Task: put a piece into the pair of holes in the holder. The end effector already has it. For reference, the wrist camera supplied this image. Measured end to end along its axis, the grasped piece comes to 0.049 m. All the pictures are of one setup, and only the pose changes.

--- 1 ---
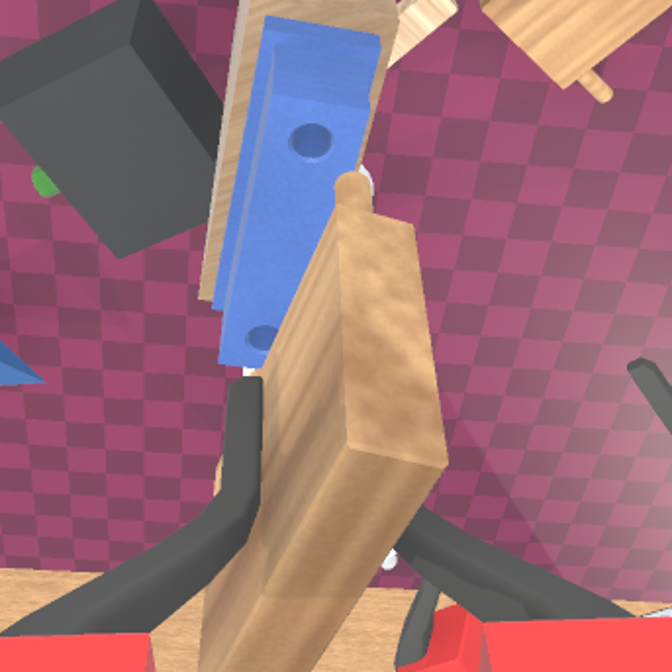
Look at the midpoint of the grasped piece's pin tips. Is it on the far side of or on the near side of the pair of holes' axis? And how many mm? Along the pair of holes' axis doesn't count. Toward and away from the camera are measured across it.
Far side, 0.6 mm

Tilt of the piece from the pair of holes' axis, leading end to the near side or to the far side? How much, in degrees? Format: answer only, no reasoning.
0°

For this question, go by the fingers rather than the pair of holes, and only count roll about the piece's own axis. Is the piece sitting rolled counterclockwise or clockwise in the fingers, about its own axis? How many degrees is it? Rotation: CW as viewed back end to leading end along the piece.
Clockwise, 20°

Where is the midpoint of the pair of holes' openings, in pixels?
(287, 249)

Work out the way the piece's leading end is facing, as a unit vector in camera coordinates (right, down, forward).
[0.00, -0.56, 0.83]

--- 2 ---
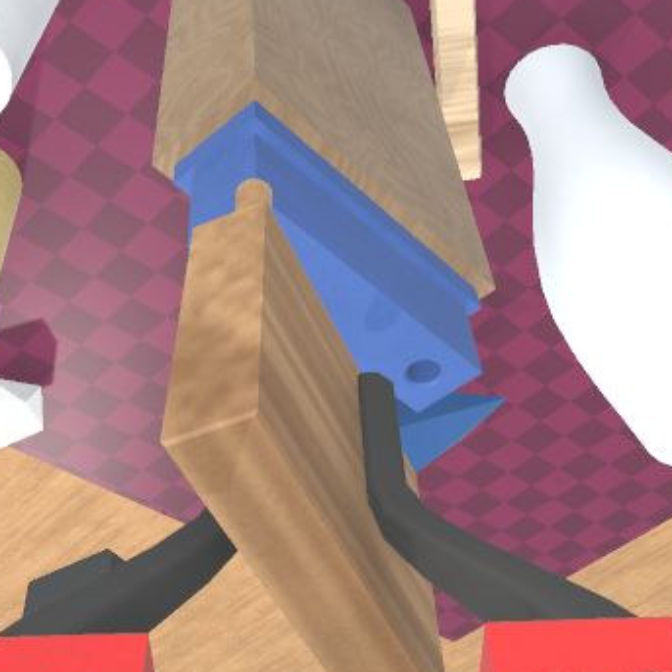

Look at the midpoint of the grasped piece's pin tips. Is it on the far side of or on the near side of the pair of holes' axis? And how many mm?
Near side, 7.4 mm

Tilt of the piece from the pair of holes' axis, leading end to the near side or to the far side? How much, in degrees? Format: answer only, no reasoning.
Far side, 7°

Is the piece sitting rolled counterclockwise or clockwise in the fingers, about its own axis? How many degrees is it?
Counterclockwise, 22°

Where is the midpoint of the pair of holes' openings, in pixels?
(345, 314)

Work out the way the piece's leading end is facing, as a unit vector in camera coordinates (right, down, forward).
[-0.02, -0.49, 0.87]

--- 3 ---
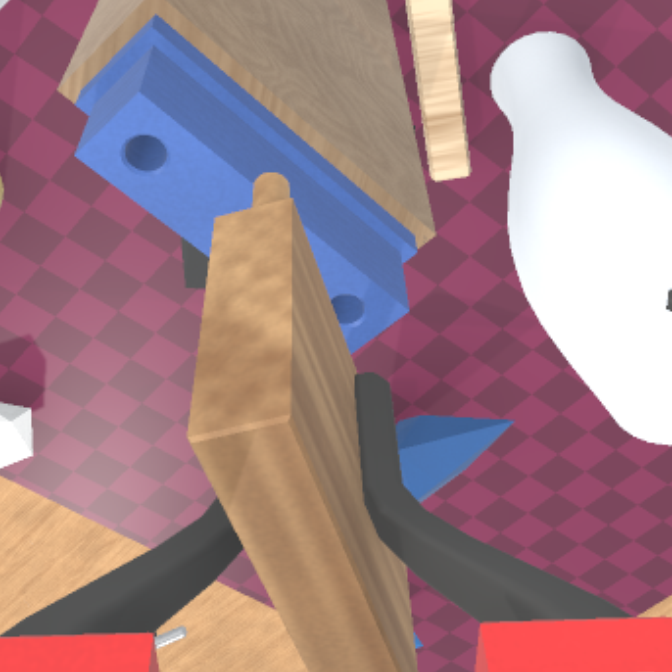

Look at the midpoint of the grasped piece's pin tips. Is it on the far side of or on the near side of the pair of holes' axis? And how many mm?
Far side, 8.1 mm

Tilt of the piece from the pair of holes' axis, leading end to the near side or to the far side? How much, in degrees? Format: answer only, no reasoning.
0°

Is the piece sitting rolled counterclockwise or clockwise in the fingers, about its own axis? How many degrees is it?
Counterclockwise, 15°

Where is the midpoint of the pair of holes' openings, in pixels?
(250, 237)

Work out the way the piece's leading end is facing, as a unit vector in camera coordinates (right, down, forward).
[-0.01, -0.52, 0.86]

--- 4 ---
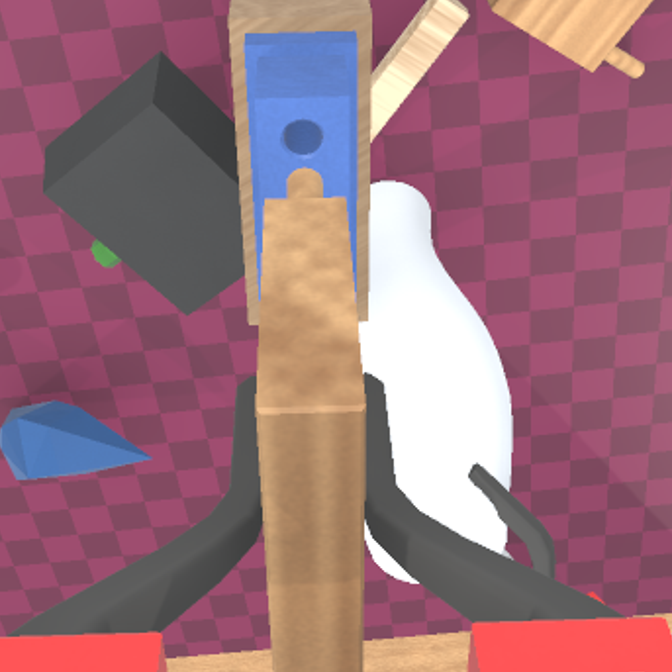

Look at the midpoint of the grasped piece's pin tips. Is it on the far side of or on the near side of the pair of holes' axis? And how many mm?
0.0 mm

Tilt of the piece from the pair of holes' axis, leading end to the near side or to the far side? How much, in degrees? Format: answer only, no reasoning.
0°

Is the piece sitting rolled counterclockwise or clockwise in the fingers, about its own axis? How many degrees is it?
0°

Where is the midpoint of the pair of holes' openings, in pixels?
(306, 249)

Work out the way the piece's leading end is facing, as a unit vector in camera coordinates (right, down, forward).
[-0.02, -0.49, 0.87]

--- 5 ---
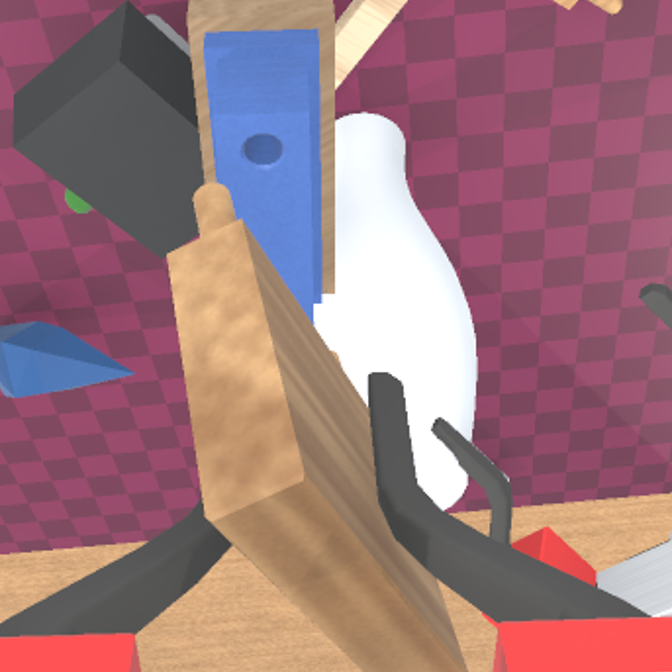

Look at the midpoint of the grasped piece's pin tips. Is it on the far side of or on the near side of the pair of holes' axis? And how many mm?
Near side, 5.6 mm

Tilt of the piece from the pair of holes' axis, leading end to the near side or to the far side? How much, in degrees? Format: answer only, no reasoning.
Far side, 1°

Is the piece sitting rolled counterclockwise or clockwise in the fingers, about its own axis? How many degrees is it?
Counterclockwise, 22°

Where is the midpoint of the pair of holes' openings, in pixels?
(269, 249)

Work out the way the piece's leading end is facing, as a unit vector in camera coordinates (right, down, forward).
[-0.21, -0.59, 0.77]

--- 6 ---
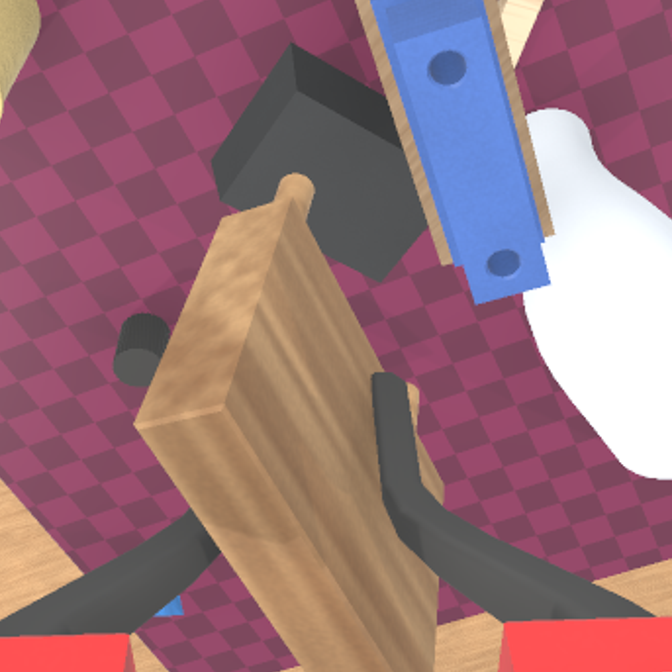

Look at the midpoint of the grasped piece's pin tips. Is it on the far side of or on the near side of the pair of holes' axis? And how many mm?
Far side, 1.6 mm

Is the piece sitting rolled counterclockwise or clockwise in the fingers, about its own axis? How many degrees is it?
Counterclockwise, 24°

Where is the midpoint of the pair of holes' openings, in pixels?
(478, 173)

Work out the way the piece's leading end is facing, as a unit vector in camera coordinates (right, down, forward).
[0.16, -0.50, 0.85]

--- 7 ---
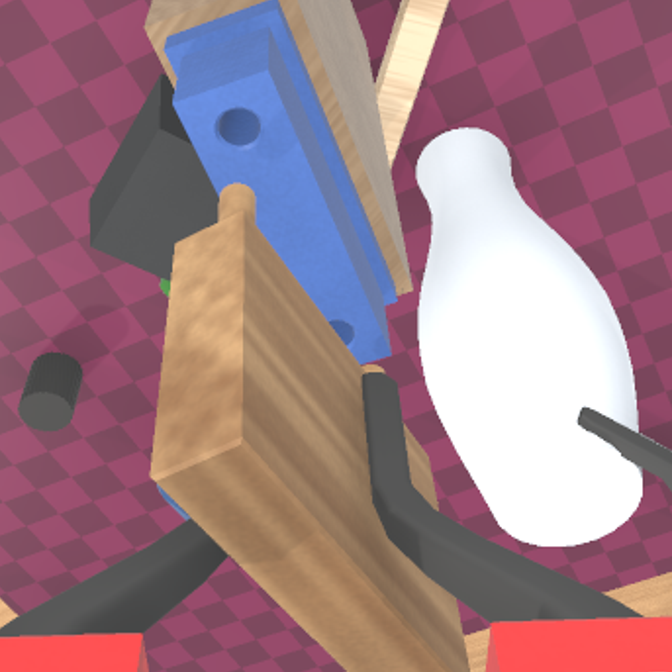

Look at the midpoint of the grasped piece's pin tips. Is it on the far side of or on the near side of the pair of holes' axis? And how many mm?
Far side, 6.9 mm

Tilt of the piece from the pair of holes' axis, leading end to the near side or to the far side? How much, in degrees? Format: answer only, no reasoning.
Near side, 2°

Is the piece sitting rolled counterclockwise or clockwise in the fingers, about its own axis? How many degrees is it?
Counterclockwise, 28°

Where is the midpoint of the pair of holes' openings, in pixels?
(291, 239)

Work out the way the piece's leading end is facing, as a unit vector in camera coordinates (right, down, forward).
[-0.05, -0.53, 0.84]

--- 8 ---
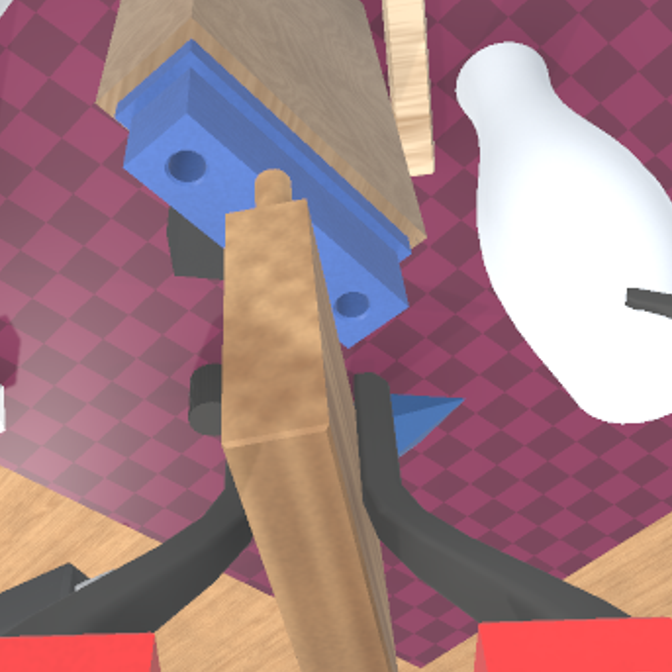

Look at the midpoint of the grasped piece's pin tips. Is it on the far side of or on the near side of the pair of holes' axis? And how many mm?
Near side, 3.0 mm

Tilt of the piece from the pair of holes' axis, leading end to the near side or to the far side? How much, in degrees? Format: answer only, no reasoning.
0°

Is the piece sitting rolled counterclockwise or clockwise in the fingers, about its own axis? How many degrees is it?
Counterclockwise, 9°

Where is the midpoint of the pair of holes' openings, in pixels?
(274, 241)

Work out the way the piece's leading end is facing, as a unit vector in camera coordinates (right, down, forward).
[-0.06, -0.54, 0.84]
